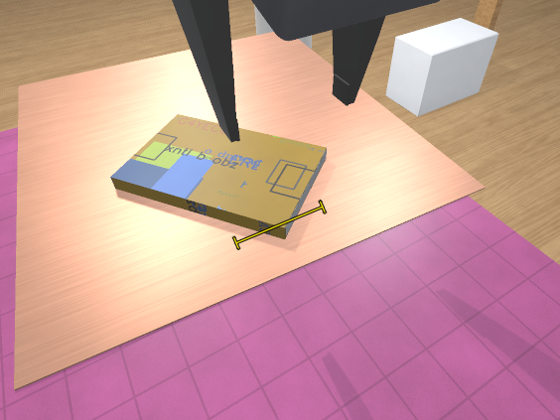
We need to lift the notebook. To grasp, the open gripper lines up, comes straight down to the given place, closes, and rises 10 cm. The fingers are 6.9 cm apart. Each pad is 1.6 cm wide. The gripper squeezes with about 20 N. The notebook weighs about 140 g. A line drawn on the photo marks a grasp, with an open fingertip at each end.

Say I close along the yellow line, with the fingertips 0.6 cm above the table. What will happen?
It slips out as the fingers close.
